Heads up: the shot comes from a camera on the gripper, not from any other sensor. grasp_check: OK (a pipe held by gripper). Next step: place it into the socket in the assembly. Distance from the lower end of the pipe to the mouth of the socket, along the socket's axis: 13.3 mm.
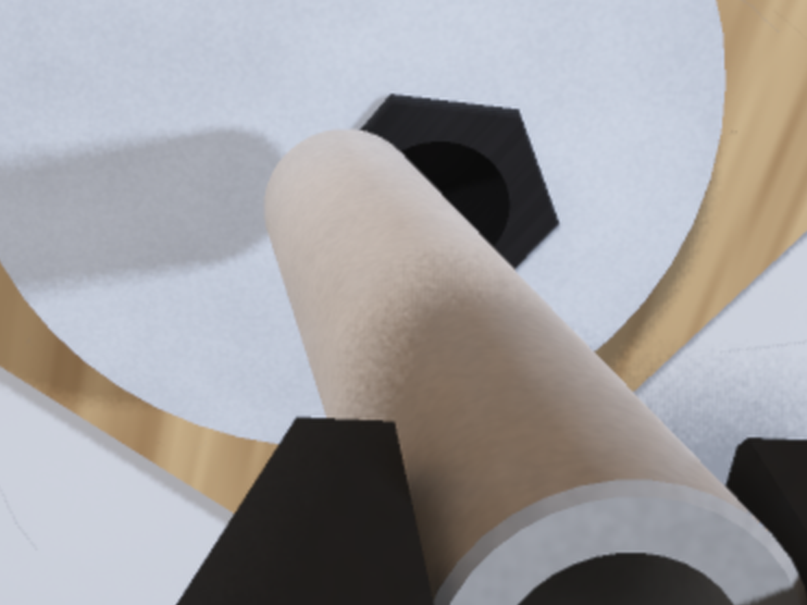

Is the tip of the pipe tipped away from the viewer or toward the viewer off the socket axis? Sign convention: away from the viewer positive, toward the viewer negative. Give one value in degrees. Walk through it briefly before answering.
If it were straight, the pipe would be seen about 25° from end-on
It's seen about 14° from end-on
Its rear end leans 25 - 14 = 11° toward the viewer, so its tip points away from the viewer
=> +11
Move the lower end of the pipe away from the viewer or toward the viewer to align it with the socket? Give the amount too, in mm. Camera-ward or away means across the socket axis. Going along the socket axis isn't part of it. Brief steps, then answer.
Tip at [342, 206], socket at [435, 209]
Gap along the axis ≈ 13.3 mm
Pushed straight in, it lands at [339, 163]
Its miss has a component of 60.3 px toward the viewer
Scale that way ≈ 7.14 px/mm
Offset = 60.3 / 7.14 = 8.4 mm
=> away, 8.4 mm
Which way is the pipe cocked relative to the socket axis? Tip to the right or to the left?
left
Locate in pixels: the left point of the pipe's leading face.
[264, 221]
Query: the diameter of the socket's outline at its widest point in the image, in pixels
148 px
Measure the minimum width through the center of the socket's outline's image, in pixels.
132 px
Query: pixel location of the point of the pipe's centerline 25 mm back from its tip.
[373, 259]
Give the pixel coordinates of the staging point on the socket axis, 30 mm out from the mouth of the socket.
[460, 323]
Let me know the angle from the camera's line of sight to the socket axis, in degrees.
25°
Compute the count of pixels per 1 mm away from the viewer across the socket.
7.0
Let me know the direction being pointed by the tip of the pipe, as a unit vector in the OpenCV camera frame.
[-0.03, -0.26, 0.96]
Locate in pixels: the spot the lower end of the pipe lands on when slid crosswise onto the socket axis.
[445, 255]
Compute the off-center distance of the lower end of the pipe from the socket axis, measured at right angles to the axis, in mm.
14.1 mm
